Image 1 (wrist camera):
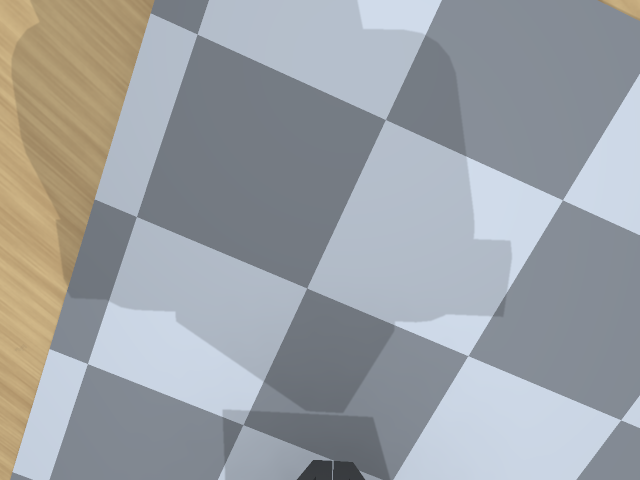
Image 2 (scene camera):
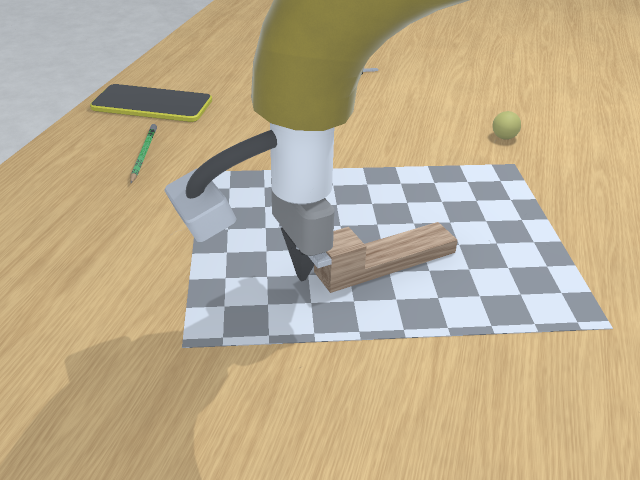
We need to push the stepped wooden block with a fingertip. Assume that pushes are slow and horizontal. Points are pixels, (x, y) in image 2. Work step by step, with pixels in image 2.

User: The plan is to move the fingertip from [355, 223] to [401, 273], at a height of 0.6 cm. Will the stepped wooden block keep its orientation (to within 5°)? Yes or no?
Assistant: Center of mass: [373, 254]
Looking along the push, its line passes 1.5 cm left of the center of mass.
Pushing on the left turns it clockwise.
Answer: No
